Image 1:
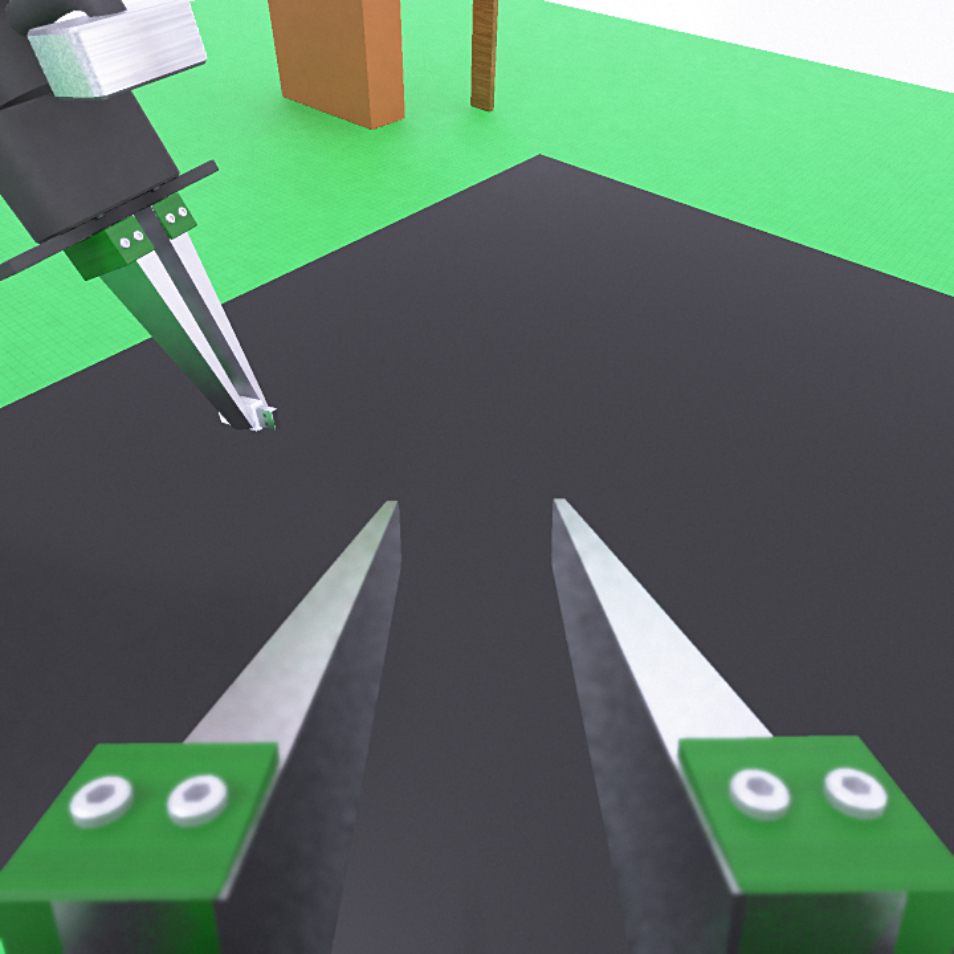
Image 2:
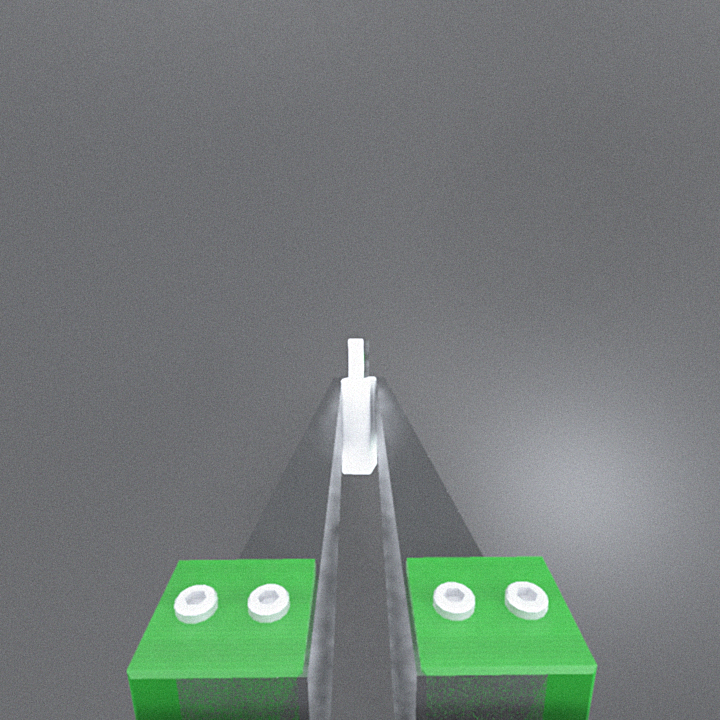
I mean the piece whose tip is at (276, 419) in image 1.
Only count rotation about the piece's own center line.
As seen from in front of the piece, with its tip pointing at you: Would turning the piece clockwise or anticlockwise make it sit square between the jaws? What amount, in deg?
9.4° anticlockwise
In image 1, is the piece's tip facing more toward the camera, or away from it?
Toward
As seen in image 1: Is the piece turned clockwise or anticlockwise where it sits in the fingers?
Clockwise
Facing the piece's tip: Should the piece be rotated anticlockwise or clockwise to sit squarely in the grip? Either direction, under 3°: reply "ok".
Anticlockwise
